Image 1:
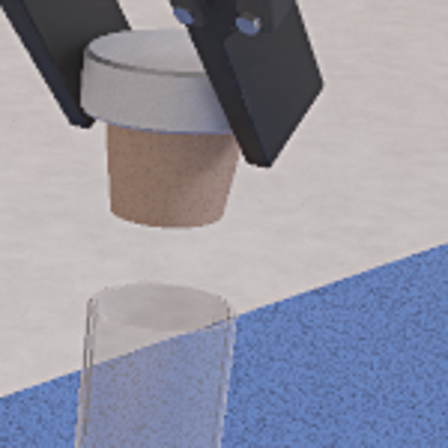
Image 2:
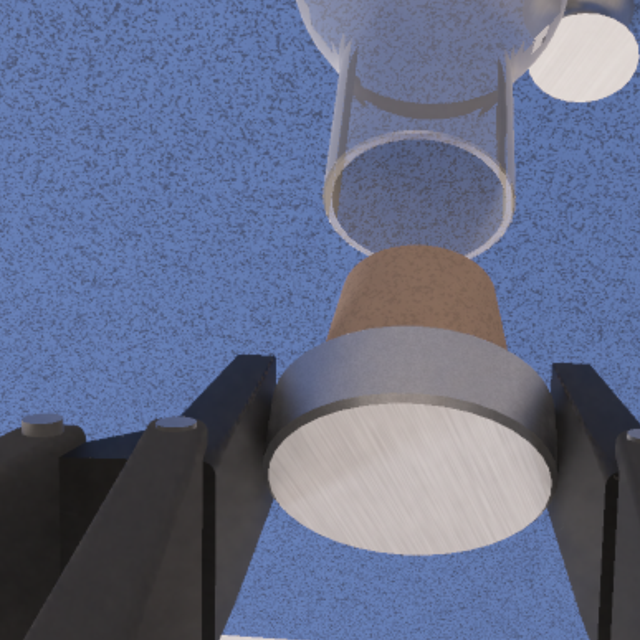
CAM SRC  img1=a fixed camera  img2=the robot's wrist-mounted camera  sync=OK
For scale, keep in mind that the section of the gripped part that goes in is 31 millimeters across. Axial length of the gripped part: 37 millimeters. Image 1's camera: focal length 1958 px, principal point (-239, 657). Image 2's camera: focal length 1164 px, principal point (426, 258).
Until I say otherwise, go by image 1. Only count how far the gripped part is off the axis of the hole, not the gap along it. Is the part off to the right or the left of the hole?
It's off to the left.
